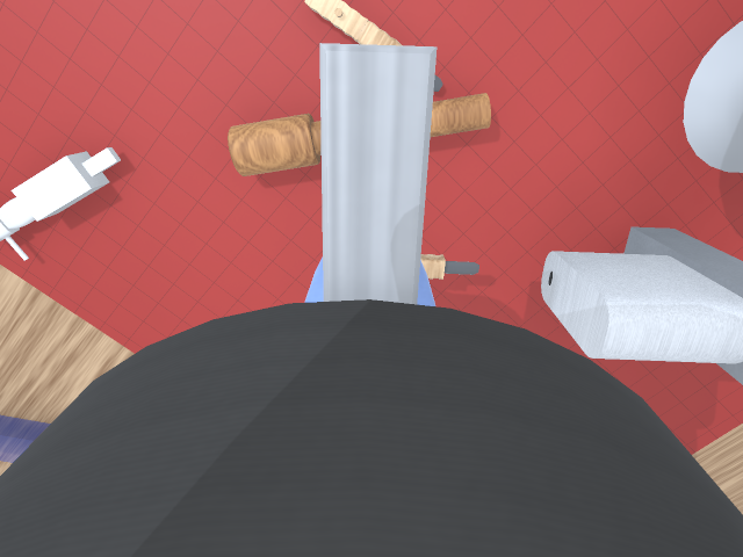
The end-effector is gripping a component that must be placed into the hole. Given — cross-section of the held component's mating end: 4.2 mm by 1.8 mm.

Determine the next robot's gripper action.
Shift the component 2 mm toward the bottom of the picture and 2 mm toward the viewer. Then guide it straight in.

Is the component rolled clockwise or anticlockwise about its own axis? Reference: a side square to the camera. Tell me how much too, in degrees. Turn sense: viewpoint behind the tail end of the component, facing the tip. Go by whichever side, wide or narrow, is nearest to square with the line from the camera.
Hard to tell from this view: somewhere between 47° clockwise and 6° clockwise. A closer look or another angle would help.

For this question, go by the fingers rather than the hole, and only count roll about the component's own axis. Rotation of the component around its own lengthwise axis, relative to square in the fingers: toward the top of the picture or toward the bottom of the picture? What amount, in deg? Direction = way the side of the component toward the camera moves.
Can't tell exactly from this view: probably between 13° up and 28° down. I'd look again from closer, or from another side.

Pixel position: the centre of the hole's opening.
[550, 278]

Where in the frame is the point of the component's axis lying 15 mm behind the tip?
[431, 266]

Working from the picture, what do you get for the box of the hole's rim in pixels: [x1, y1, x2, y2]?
[548, 271, 552, 285]

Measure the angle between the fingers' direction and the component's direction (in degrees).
91°

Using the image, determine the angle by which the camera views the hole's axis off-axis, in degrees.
68°

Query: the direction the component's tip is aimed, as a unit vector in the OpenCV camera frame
[1.00, 0.05, 0.00]

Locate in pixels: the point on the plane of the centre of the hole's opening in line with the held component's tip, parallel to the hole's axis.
[549, 271]

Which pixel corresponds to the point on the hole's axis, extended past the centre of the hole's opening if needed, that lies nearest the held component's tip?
[479, 275]
